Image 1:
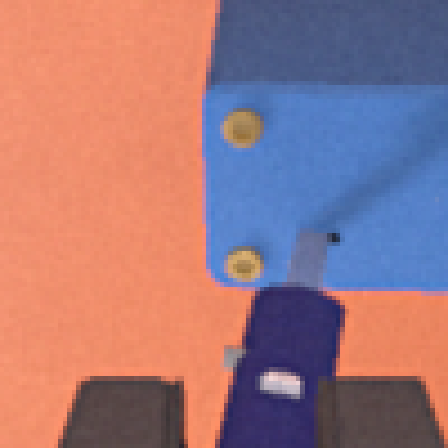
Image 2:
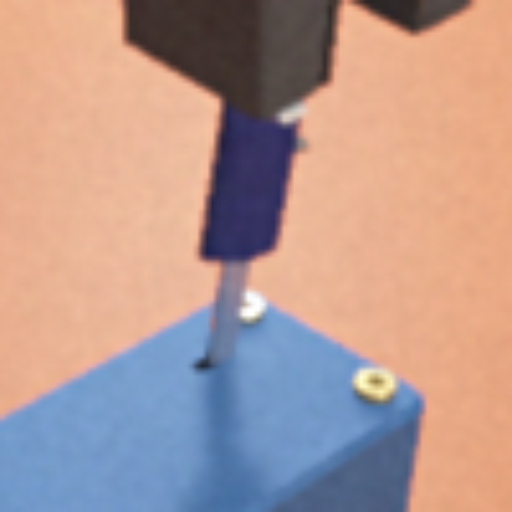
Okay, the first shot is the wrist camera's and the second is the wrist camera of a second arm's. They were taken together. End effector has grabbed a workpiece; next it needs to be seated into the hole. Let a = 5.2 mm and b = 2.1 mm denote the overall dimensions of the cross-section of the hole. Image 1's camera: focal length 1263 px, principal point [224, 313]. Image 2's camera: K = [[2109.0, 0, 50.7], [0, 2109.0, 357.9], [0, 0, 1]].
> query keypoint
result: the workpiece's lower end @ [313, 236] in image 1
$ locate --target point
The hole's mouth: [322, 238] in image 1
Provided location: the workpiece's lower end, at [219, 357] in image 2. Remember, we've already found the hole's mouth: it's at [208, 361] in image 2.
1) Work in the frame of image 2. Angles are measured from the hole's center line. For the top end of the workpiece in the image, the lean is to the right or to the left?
right
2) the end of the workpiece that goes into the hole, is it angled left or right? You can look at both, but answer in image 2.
left
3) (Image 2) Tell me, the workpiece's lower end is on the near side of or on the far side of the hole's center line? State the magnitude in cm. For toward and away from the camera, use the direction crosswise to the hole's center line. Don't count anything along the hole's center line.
0.05 cm to the far side
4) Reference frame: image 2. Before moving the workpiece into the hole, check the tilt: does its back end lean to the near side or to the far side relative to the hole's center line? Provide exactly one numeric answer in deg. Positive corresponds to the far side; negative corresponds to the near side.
4
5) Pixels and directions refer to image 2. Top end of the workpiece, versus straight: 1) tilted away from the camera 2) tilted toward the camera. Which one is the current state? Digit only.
1
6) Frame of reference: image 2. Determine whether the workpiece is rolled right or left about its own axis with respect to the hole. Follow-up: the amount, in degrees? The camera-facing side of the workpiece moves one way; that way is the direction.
Can't tell exactly from this view: probably between 27° left and 7° right. A closer look or another angle would help.
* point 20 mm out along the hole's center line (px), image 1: [321, 331]
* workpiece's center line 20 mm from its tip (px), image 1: [294, 327]
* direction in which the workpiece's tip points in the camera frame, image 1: [0.17, -0.61, 0.77]
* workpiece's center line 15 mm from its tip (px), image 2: [237, 251]
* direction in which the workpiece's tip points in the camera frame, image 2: [-0.10, 0.84, 0.54]
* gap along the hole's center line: 0.04 cm
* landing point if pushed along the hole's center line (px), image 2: [219, 360]
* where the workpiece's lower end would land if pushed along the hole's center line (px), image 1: [313, 234]
